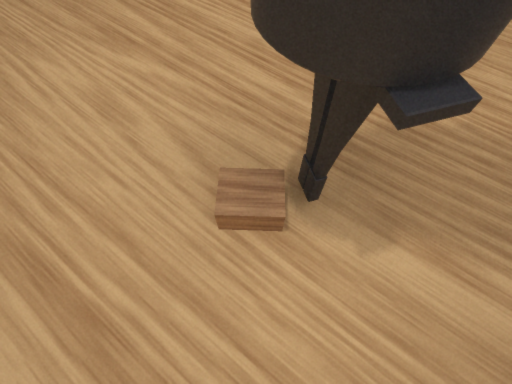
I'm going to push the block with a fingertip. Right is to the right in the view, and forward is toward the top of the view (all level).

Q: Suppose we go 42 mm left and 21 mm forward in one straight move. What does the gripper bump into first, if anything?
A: The block
